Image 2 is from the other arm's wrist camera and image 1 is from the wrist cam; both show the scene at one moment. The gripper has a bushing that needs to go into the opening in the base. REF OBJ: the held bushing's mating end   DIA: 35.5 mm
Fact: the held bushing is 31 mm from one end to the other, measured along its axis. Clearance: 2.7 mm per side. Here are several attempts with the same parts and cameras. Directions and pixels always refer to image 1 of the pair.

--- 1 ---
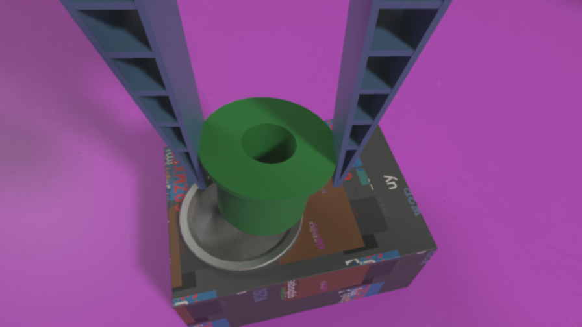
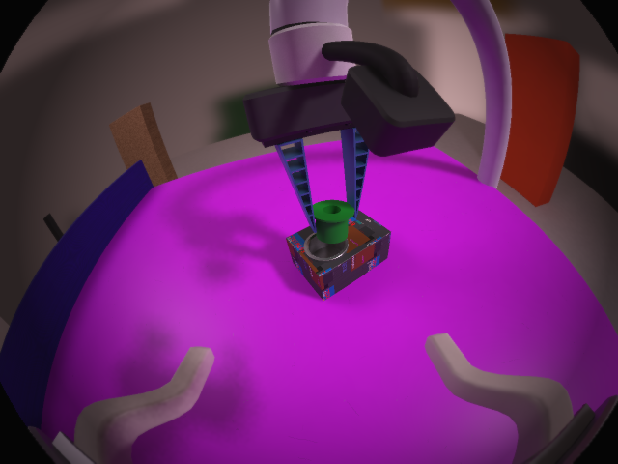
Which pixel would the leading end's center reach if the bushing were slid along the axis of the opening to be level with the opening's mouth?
(263, 209)

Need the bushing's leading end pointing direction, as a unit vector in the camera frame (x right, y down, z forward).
[-0.13, 0.65, 0.75]

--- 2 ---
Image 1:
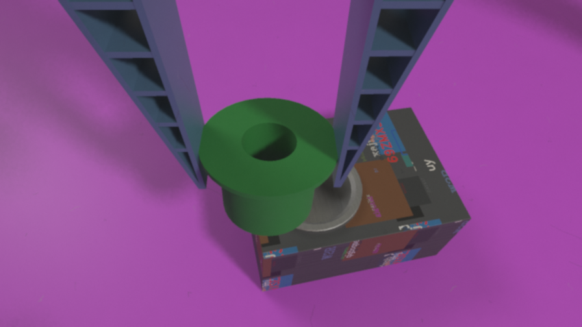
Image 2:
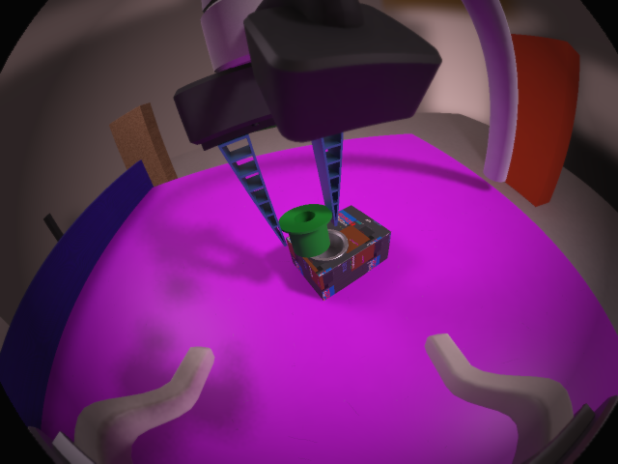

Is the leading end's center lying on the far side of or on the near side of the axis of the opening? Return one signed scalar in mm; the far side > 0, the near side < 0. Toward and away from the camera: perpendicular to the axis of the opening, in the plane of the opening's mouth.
-29.0

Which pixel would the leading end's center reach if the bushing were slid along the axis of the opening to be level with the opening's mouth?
(266, 231)

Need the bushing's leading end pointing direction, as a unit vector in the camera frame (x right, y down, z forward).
[-0.06, 0.68, 0.73]

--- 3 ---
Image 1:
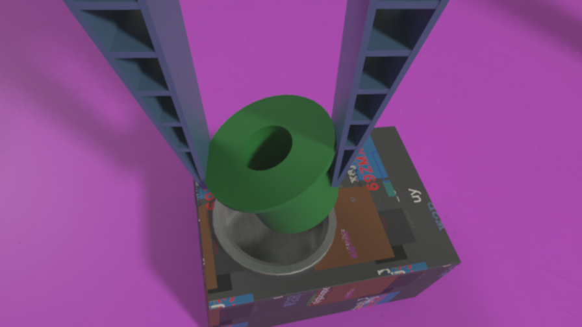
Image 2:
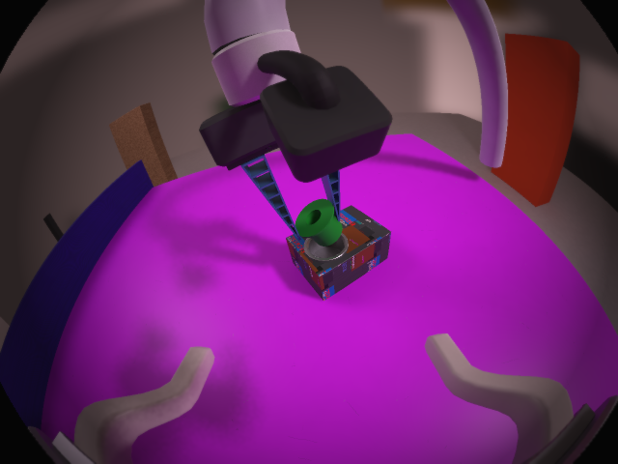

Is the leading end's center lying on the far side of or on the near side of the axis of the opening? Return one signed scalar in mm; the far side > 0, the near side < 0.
5.8

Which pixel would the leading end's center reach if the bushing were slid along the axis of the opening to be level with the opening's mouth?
(290, 205)

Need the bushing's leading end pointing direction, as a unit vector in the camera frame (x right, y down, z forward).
[0.32, 0.55, 0.77]

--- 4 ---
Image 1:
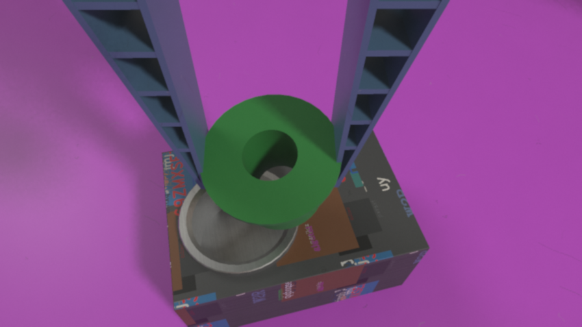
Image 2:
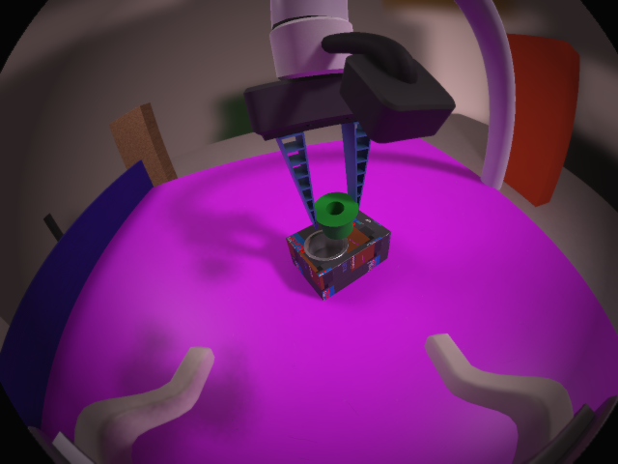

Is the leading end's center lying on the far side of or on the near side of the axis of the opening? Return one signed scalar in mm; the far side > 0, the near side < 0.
2.4

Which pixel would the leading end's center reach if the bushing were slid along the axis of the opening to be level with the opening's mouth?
(280, 204)

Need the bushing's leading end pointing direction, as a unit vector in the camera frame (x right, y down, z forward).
[0.09, 0.40, 0.91]

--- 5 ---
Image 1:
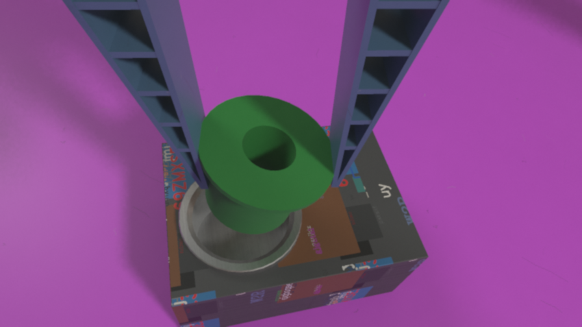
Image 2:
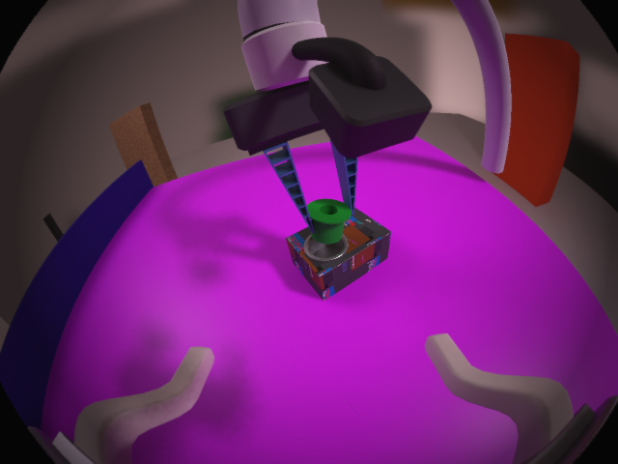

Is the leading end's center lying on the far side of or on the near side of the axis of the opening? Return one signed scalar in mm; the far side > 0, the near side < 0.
2.2

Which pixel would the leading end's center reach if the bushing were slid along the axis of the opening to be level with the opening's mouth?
(249, 207)

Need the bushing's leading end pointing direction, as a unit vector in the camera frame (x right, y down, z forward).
[-0.29, 0.56, 0.78]

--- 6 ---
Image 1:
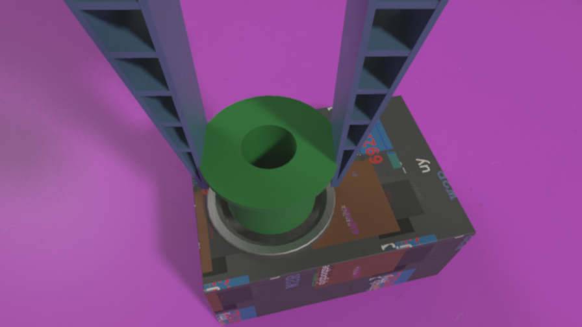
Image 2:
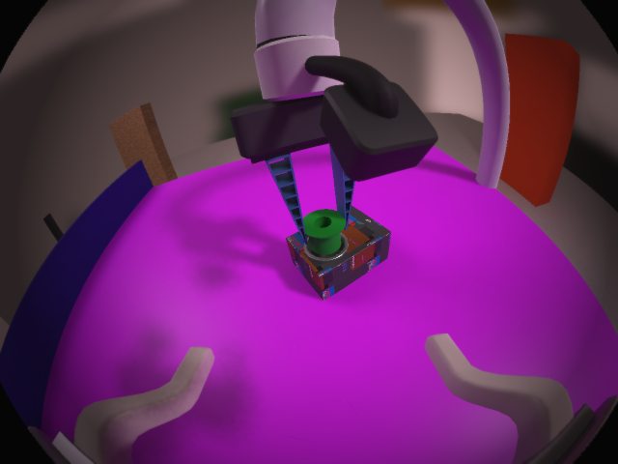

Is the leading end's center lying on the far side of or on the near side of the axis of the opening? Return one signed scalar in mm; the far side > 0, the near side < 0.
0.0

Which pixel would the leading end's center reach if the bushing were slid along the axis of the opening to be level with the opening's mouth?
(271, 194)

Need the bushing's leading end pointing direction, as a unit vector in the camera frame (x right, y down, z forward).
[-0.01, 0.58, 0.82]
